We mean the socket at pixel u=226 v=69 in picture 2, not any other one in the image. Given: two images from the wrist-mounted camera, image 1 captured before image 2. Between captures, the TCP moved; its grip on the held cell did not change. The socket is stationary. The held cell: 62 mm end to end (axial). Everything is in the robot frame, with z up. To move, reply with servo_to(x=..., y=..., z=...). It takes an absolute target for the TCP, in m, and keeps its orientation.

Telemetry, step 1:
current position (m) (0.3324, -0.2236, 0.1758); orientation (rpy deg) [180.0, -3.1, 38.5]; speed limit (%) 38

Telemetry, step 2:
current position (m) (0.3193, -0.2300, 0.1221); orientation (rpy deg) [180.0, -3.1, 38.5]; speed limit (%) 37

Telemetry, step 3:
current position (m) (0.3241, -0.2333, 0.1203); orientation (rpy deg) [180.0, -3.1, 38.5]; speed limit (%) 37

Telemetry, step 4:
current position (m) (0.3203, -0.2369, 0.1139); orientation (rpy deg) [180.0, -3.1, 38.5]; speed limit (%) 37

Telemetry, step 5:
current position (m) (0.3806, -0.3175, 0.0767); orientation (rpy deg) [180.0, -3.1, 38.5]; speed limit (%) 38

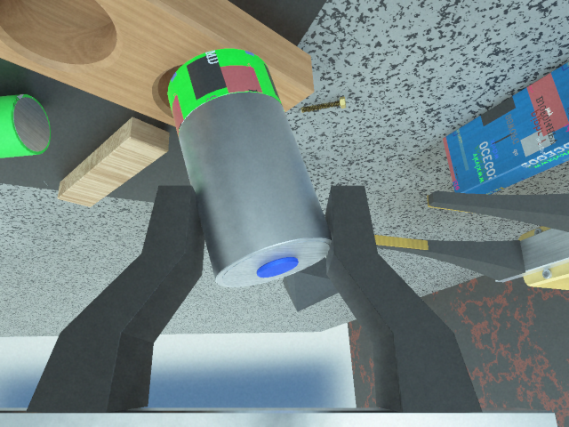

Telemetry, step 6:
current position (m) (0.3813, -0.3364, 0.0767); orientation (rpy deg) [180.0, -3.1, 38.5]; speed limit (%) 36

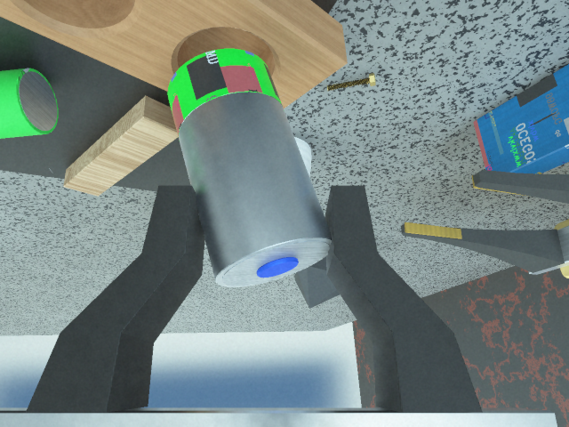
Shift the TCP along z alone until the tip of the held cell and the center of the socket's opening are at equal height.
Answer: servo_to(x=0.3813, y=-0.3364, z=0.0601)

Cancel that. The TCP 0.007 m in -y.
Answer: servo_to(x=0.3813, y=-0.3434, z=0.0767)

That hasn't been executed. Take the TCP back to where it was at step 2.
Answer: servo_to(x=0.3193, y=-0.2300, z=0.1221)
